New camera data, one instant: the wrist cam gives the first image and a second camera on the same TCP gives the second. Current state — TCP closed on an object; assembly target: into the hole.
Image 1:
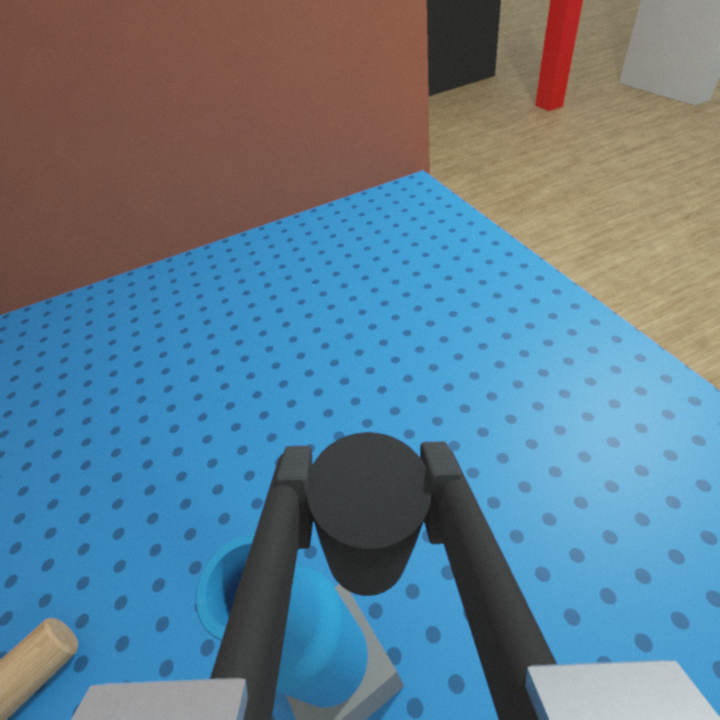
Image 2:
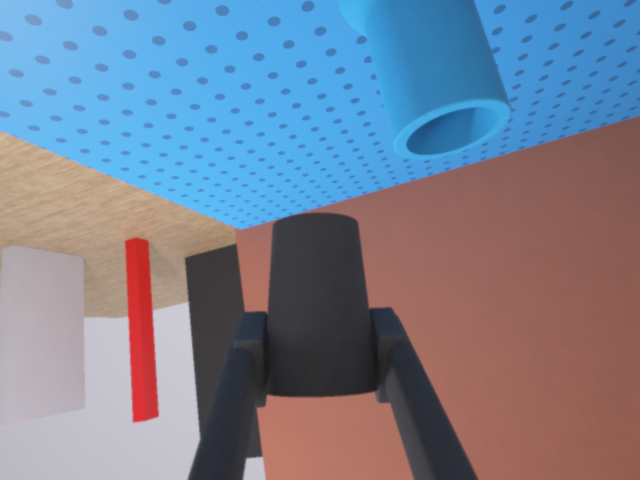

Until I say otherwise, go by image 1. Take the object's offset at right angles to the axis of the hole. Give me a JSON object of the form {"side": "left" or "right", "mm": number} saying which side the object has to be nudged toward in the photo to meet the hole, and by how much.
{"side": "left", "mm": 41.2}
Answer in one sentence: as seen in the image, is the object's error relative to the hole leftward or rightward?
Its error is rightward.
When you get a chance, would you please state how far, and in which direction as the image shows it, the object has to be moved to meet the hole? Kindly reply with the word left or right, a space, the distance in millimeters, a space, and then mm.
left 41.2 mm
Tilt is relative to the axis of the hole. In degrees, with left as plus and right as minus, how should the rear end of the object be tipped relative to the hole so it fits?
+8°
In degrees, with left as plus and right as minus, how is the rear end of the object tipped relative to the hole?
-8°
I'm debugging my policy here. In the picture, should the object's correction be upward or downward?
Downward
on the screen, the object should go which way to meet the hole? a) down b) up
a
